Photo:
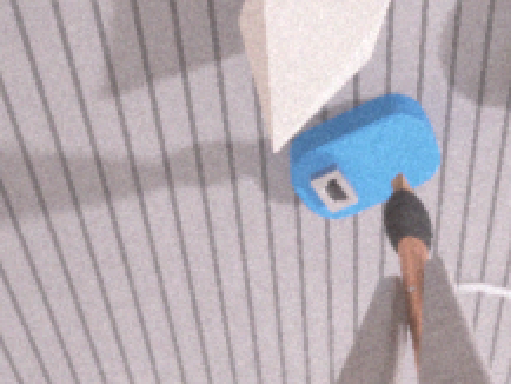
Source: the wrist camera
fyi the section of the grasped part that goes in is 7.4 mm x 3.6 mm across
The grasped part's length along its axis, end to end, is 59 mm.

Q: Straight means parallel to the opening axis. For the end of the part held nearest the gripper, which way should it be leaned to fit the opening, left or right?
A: right
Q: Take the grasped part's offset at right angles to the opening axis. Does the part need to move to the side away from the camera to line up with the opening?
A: Yes
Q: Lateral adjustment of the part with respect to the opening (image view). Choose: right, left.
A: Left
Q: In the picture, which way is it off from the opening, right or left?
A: right
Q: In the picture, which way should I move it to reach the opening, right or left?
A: left
